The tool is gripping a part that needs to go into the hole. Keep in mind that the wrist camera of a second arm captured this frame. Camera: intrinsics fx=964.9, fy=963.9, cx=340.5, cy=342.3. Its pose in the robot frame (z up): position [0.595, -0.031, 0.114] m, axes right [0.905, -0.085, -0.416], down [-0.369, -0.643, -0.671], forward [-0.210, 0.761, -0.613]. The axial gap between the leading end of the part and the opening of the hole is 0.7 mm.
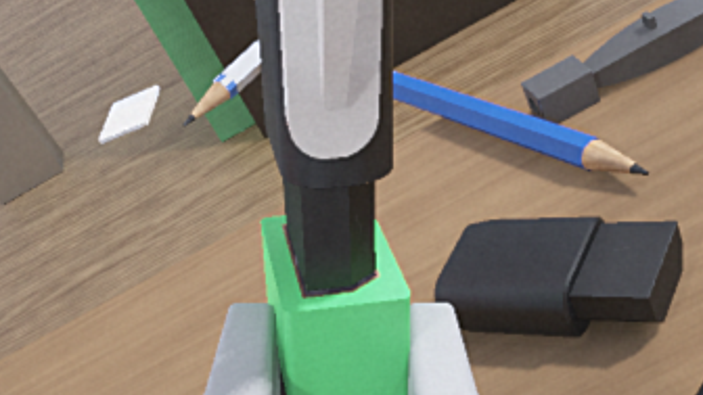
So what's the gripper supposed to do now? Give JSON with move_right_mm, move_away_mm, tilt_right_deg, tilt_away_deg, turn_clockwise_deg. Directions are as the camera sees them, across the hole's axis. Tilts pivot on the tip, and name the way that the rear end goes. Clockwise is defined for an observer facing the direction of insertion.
{"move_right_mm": 0.0, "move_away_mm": 0.0, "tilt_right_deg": 0, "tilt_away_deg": 0, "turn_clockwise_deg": 0}

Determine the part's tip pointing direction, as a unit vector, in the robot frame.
[-0.40, -0.11, -0.91]

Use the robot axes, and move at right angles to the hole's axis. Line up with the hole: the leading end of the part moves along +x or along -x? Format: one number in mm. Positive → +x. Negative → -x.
0

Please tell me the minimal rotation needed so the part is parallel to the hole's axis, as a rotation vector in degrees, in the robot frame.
[0, 0, 0]

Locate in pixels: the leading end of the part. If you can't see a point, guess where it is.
[330, 251]

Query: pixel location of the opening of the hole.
[330, 254]

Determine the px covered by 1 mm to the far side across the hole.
3.0

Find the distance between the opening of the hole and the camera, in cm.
15.8 cm

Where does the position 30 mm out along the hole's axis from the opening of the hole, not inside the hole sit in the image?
[322, 74]

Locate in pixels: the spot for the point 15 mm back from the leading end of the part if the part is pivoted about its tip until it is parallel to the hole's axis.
[327, 165]

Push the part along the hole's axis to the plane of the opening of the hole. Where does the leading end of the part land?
[330, 254]

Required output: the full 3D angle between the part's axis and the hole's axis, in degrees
0°
